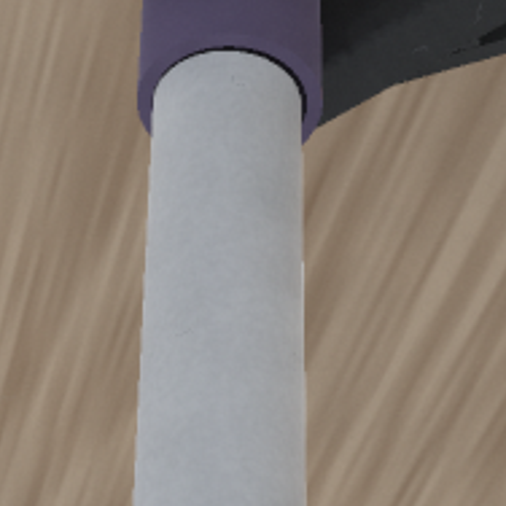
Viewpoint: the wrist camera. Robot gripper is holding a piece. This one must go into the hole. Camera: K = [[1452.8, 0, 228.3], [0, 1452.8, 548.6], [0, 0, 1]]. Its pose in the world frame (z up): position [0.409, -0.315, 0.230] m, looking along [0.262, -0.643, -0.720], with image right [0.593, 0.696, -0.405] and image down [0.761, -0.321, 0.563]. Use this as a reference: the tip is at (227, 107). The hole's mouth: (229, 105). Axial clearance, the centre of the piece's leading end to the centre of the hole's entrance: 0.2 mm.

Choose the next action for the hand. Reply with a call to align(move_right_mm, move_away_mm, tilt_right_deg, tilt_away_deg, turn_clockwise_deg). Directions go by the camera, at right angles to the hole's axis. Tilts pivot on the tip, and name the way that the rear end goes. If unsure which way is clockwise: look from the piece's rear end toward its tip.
align(0.2, -0.1, 0, 0, 0)

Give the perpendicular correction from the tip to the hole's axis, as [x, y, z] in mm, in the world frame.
[0.1, 0.2, -0.1]

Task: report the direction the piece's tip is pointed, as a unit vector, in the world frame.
[-0.55, 0.00, -0.84]

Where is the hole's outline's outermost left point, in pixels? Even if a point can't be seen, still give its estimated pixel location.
(152, 103)

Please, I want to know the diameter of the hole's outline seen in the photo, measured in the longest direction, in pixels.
155 px

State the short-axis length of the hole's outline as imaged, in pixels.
113 px

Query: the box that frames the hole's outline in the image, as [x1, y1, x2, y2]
[152, 46, 306, 159]

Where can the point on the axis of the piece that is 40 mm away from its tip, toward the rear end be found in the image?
(220, 467)

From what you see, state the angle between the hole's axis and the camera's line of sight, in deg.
45.7°

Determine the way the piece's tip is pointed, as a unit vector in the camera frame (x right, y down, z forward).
[0.01, -0.89, 0.46]

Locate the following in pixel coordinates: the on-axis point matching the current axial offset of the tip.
(229, 106)

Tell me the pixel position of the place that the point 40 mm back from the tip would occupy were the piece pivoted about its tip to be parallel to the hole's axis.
(220, 466)

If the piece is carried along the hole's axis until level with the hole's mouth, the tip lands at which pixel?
(227, 106)
